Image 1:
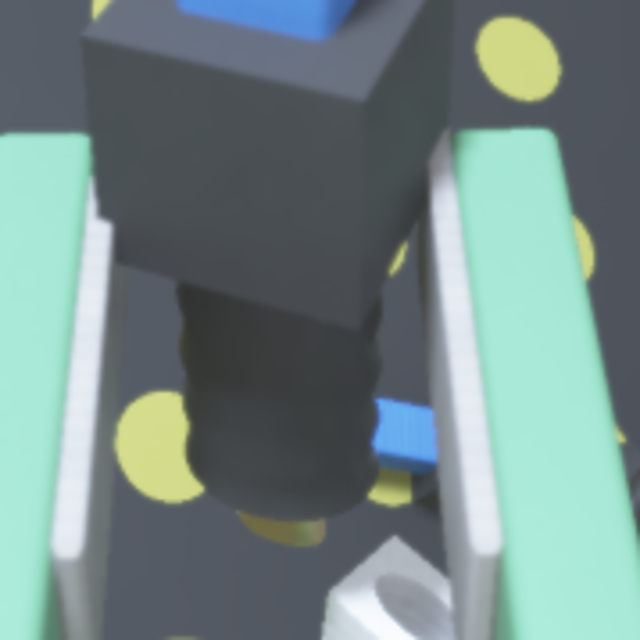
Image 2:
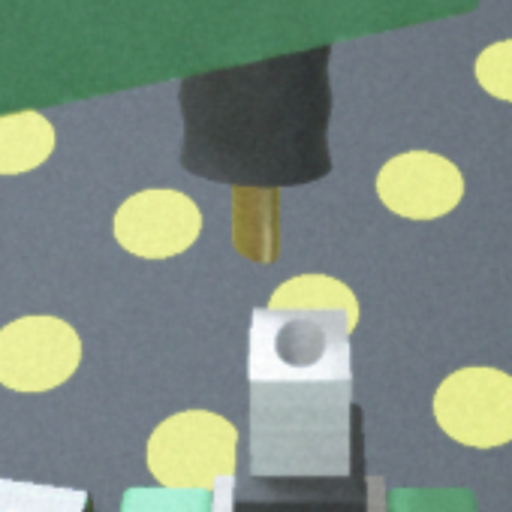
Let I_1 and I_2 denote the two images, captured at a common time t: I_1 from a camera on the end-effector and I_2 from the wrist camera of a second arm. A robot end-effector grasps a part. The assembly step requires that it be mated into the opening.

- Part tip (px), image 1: (281, 526)
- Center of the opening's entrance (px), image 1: (418, 611)
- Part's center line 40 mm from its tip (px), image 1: (276, 114)
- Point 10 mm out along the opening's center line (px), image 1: (433, 531)
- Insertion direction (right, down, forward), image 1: [-0.05, 0.78, 0.62]
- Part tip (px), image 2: (255, 250)
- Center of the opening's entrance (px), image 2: (300, 343)
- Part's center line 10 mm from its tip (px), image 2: (255, 135)
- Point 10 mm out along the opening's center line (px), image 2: (300, 228)
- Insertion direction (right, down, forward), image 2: [0.00, 0.86, 0.51]
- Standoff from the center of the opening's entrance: 2.8 mm
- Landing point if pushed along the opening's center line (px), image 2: (256, 280)
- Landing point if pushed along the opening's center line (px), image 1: (279, 548)
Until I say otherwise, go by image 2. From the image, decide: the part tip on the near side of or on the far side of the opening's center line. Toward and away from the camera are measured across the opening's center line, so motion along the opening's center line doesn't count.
Far side
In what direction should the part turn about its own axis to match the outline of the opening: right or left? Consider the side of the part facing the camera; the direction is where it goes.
Left
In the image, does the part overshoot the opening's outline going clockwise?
No.
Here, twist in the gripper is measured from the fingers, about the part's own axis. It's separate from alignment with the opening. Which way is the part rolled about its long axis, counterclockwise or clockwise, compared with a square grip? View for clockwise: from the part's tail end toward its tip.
Clockwise
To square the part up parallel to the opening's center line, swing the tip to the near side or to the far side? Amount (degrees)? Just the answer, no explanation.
Far side, 6 degrees
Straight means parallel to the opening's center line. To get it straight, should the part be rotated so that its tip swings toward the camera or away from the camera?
Away from the camera
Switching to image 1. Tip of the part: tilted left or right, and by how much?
Right by 5°
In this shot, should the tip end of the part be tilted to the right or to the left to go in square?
It should be tilted to the left.
